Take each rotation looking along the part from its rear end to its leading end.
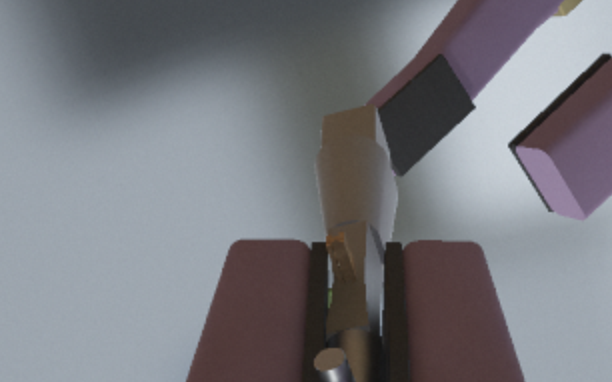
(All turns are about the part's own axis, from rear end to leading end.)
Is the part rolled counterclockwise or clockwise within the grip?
Counterclockwise
